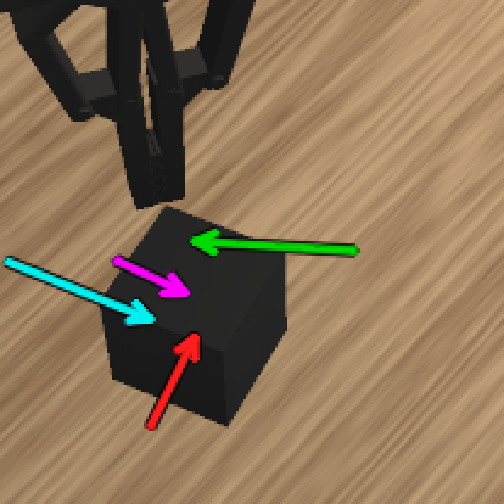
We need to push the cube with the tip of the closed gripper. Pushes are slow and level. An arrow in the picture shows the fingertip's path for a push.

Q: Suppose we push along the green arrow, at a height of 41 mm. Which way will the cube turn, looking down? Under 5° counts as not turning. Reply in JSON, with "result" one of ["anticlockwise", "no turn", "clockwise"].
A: {"result": "anticlockwise"}
